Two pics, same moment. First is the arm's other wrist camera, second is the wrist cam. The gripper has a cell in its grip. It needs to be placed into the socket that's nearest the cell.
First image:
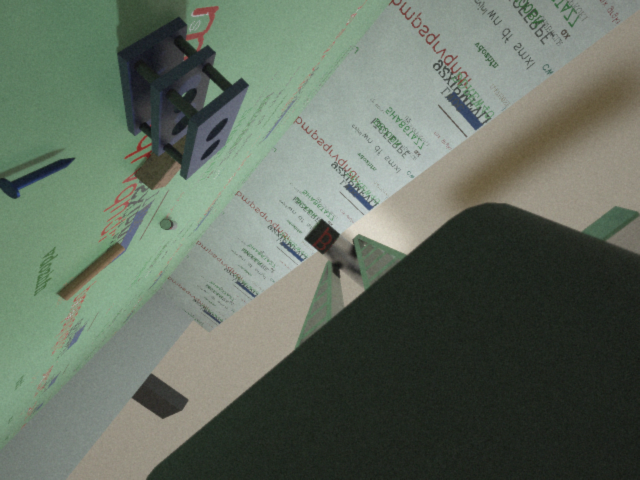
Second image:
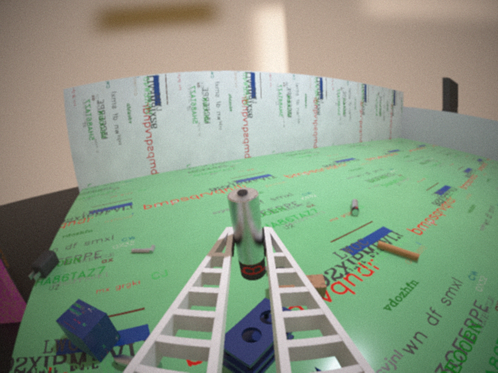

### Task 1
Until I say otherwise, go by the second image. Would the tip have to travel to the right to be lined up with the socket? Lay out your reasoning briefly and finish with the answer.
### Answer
Tip at (253, 271), socket at (251, 334)
Gap along the axis ≈ 66.9 mm
Pushed straight in, it lands at (256, 337)
Its miss has a component of 4.9 px to the right
Scale that way ≈ 1.35 px/mm
Offset = 4.9 / 1.35 = 3.6 mm
=> no
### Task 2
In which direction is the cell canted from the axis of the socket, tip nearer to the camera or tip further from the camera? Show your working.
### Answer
If it were straight, the cell would be seen about 50° from end-on
It's seen about 44° from end-on
Its tail end leans 50 - 44 = 6° nearer to the camera, so its tip points further from the camera
=> further
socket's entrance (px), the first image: (217, 129)
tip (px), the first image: (312, 228)
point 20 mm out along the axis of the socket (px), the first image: (248, 159)
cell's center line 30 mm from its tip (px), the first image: (356, 265)
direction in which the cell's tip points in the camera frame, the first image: [-0.76, -0.64, -0.09]
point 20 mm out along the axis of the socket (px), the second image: (250, 319)
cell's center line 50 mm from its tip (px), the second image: (242, 193)
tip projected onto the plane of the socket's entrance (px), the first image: (210, 135)
